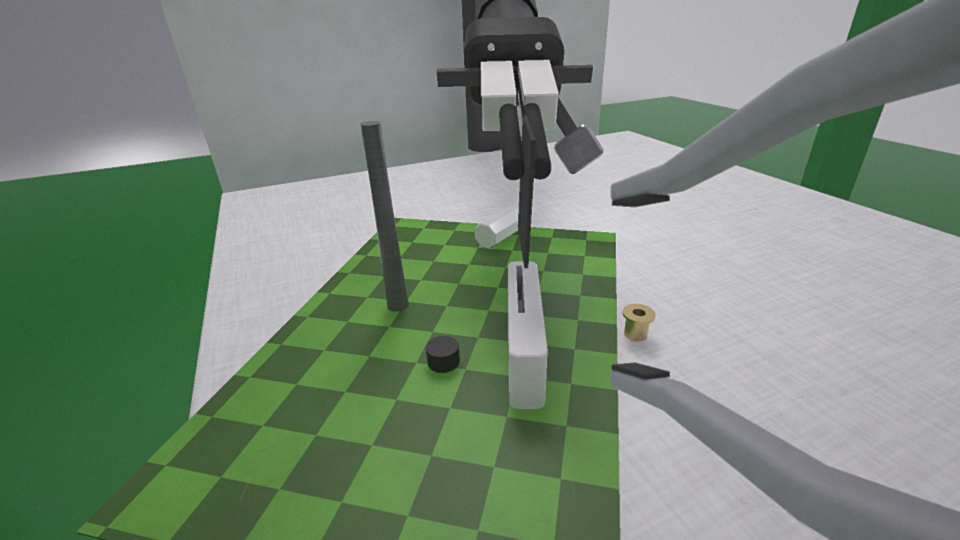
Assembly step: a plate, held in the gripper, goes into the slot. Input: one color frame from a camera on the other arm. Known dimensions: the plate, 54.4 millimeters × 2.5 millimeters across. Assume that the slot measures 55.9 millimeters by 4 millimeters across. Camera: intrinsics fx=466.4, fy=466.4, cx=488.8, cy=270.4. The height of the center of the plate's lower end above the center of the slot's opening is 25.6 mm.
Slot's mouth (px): (520,287)
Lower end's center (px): (522,246)
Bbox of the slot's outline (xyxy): [516, 265, 525, 313]
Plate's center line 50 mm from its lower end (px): (526,166)
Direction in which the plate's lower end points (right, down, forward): [-0.01, 0.86, 0.51]
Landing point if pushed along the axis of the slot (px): (522,281)
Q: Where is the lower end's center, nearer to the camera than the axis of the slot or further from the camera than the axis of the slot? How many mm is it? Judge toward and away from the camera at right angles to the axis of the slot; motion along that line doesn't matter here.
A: Further, 7 mm
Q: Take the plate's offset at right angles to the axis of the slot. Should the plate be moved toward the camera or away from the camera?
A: toward the camera
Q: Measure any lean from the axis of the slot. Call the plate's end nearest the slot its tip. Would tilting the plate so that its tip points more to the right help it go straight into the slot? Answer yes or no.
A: yes
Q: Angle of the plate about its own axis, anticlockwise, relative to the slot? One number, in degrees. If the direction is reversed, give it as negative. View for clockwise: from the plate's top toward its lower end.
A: +3
